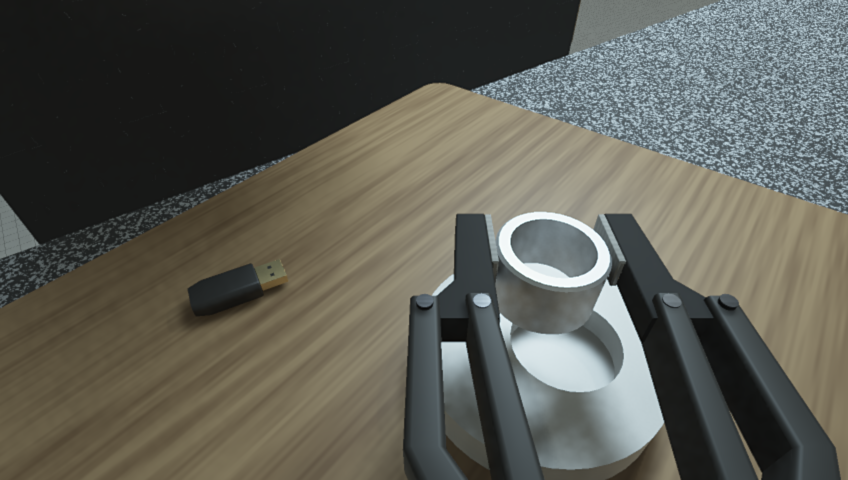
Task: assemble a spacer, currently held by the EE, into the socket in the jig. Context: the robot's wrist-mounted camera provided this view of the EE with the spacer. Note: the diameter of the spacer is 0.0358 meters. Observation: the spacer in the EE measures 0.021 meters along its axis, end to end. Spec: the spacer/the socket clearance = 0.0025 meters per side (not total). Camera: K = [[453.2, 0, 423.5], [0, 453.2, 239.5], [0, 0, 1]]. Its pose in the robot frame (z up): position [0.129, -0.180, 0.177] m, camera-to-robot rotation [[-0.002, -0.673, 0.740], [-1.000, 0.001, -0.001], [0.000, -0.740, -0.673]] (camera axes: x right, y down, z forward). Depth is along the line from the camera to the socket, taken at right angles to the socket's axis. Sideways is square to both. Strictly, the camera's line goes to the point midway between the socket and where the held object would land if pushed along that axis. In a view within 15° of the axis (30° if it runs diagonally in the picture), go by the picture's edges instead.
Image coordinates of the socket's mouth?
x=565, y=341
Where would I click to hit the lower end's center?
x=539, y=291
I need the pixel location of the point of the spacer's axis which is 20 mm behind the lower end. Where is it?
x=552, y=248
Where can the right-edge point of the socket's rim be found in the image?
x=623, y=361
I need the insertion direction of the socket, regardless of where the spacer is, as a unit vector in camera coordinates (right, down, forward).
[0.00, 0.74, 0.67]
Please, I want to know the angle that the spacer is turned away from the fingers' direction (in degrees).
90°
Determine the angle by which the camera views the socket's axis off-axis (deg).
39°
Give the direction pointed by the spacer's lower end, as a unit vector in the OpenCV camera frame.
[-0.04, 0.74, 0.67]
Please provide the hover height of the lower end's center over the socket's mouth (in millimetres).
23.4 mm
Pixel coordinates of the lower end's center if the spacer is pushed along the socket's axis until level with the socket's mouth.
x=528, y=332
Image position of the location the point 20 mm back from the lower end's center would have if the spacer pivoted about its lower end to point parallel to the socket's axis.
x=550, y=248
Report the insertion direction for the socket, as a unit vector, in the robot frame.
[0.00, 0.00, -1.00]
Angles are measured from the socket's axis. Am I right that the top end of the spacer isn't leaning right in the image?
No
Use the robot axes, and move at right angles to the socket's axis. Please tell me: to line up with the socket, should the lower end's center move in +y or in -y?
-y
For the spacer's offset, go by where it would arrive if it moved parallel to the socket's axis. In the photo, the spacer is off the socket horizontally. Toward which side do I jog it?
The right side
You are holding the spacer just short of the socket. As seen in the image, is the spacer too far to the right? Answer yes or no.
No
